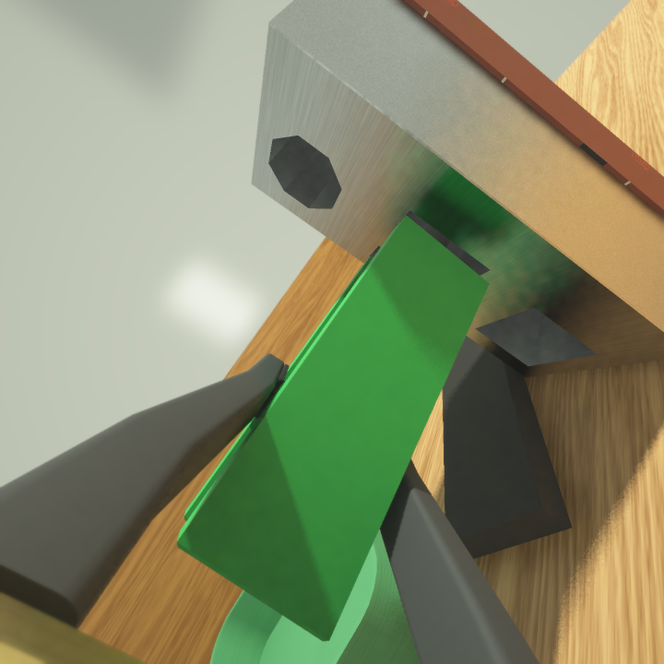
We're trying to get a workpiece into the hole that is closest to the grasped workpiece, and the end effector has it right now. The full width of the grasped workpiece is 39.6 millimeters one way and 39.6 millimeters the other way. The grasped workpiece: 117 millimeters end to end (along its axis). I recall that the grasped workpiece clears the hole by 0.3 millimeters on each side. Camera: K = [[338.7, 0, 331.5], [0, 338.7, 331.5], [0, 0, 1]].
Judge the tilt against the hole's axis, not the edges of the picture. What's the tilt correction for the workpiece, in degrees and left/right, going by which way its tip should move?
2° left
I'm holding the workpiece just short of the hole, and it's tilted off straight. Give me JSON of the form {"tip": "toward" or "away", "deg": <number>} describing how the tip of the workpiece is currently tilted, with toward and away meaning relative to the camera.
{"tip": "away", "deg": 6}
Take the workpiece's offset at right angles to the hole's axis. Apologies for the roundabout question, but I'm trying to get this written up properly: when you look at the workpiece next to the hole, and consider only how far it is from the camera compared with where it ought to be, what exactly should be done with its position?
Move it farther from the camera
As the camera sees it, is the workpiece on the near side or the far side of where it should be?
the near side
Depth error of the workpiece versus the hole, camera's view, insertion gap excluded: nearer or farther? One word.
nearer
